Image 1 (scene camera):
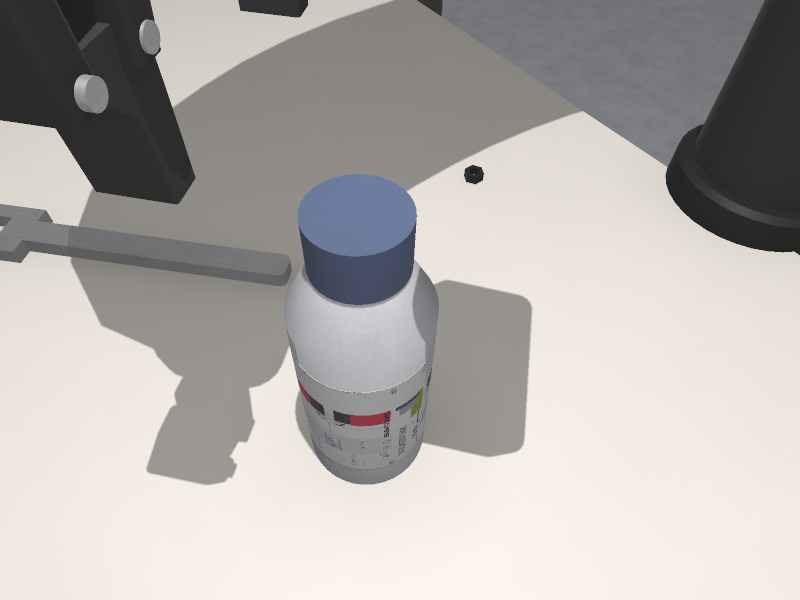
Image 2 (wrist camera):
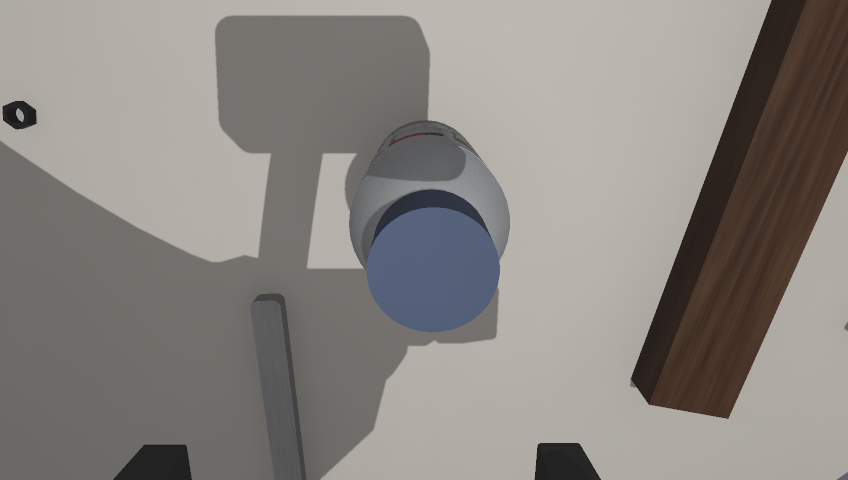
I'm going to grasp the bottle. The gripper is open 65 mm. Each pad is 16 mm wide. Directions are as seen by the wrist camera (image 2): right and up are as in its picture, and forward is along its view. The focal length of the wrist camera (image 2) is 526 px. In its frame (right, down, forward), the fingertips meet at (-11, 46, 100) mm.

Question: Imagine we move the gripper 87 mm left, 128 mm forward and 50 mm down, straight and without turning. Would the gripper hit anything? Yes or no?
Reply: No

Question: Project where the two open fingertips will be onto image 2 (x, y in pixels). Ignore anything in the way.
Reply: (122, 460) and (273, 459)

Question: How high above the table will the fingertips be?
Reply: 29 mm

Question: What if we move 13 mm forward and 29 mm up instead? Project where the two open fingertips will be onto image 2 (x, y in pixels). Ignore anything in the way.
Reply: (219, 316) and (521, 316)

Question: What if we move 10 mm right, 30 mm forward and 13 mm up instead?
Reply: (285, 371) and (549, 370)
